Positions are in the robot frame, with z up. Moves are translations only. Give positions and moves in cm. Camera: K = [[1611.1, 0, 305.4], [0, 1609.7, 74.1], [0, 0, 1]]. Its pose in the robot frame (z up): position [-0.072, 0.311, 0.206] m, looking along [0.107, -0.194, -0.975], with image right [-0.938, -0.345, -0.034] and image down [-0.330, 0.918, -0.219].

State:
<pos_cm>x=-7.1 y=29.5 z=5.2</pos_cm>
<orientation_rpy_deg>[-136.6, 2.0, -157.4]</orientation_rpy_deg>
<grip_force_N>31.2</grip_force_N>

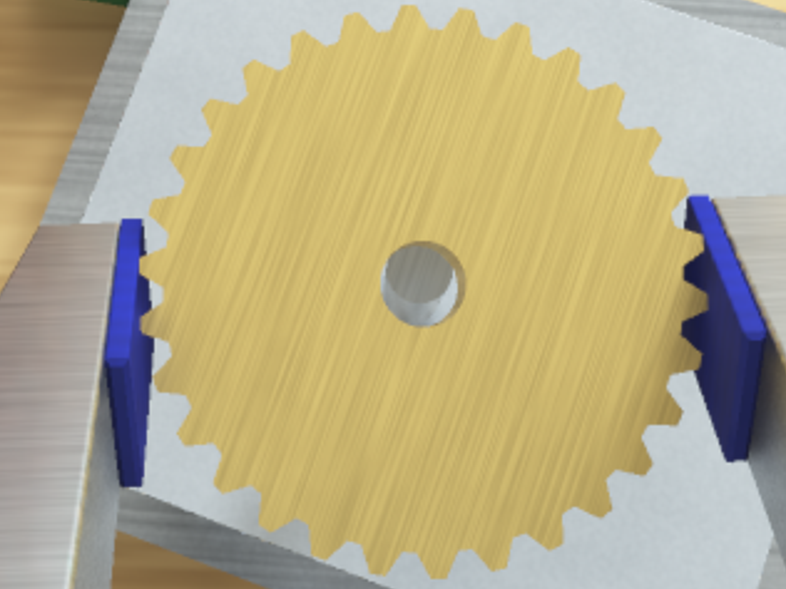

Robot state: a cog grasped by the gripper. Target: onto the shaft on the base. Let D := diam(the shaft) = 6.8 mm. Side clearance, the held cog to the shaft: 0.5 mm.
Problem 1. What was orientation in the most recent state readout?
[-136.6, 2.0, -157.4]
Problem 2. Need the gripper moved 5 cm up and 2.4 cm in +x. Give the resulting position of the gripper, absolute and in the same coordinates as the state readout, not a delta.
x=-4.7 y=29.5 z=10.2
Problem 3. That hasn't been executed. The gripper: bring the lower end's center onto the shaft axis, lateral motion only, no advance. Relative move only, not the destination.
x=0.0 y=-0.3 z=0.0
